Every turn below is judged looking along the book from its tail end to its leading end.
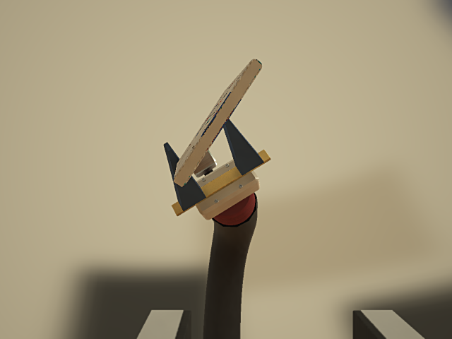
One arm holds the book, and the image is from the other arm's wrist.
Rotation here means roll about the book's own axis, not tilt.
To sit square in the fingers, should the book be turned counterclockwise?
yes
